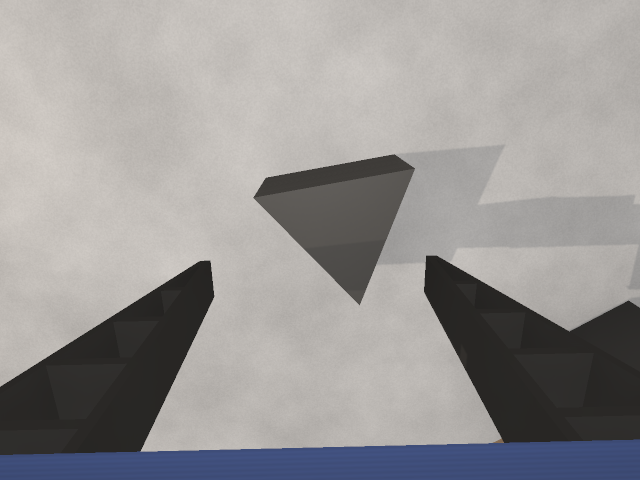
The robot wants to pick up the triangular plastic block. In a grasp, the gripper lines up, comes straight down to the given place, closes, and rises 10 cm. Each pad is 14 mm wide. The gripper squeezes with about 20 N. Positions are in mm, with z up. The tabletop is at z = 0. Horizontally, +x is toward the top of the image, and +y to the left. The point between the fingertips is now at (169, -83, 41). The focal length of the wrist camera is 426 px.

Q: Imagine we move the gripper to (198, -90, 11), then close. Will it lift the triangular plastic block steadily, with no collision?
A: Yes

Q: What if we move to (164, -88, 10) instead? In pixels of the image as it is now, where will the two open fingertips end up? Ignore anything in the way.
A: (242, 261) and (419, 257)

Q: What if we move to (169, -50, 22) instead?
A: (141, 260) and (332, 256)

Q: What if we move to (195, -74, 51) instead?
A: (172, 215) and (412, 210)
